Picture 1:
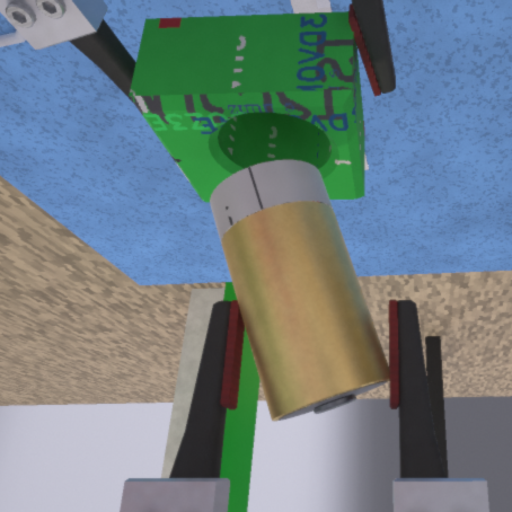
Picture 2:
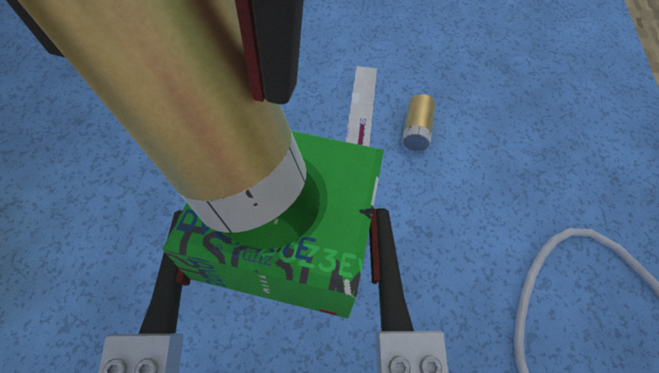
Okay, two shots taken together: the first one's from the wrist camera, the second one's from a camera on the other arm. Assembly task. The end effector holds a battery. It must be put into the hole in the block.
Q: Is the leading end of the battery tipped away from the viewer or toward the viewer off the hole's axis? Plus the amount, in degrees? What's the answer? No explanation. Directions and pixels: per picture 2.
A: 15 degrees toward
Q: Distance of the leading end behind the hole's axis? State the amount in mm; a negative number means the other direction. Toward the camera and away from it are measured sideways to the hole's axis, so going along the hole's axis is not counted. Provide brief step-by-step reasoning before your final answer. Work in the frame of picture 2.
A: Picture 2: leading end at (251, 186), hole at (267, 196)
Picture 1: leading end at (266, 190), hole at (275, 153)
Let g be the gap along the axis, d the offset away from picture 2's camera, and s the offset to the right in picture 2
s ≈ -3.1 mm
In picture 2 it looks 3.0 mm out along the axis: 0.53 g + 0.85 d + 0.03 s = 3.0
In picture 1 it looks 8.4 mm out along the axis: 0.83 g + 0.4 d + 0.39 s = 8.4
Solving: g = 14.0 mm, d = -5.1 mm
Final answer: -5.1
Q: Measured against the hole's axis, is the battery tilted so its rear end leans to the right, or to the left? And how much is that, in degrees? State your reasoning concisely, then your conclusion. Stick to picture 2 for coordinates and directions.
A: Leading end at (251, 186)
30 mm back along its center line: (179, 65)
If it were straight, that would be at (225, 81)
The difference has a component of 44.4 px to the left
At about 6.44 px/mm, that's 44.4 / 6.44 = 6.9 mm
Its rear end leans asin(6.9 / 30) = 13° that way, so its leading end points to the right
Final answer: 13 degrees left
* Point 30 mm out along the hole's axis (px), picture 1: (266, 264)
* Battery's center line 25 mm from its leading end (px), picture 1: (298, 289)
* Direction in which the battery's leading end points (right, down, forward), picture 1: [-0.33, -0.91, 0.26]
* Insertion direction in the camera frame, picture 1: [0.00, -0.93, 0.37]
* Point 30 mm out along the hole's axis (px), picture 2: (252, 117)
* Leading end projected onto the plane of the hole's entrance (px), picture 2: (259, 215)
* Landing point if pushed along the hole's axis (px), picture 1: (271, 139)
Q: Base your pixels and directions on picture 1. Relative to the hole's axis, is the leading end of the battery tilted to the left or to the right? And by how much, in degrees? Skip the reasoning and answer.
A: 20 degrees left
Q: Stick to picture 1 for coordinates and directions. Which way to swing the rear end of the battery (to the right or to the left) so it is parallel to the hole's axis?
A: Left
